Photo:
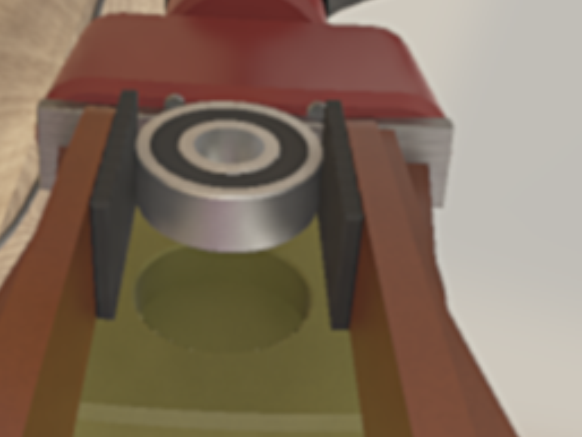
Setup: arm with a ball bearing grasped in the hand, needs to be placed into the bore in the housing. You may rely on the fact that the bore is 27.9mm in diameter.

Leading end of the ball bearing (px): (227, 196)
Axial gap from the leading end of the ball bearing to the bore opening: 18.8 mm
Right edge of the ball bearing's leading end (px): (318, 199)
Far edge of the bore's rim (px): (224, 240)
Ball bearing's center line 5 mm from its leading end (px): (228, 168)
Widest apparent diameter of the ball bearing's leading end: 183 px
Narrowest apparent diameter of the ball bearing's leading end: 100 px
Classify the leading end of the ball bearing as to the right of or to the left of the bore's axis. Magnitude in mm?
Right, 0.2 mm
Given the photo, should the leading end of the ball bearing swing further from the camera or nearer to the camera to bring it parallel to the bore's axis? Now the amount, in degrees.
Further, 0.1°
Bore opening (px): (222, 291)
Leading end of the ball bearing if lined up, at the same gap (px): (226, 196)
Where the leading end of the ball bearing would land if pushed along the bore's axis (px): (223, 291)
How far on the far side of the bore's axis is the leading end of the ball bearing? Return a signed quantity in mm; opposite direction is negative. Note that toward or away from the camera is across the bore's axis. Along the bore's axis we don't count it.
0.1
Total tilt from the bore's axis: 0.1°
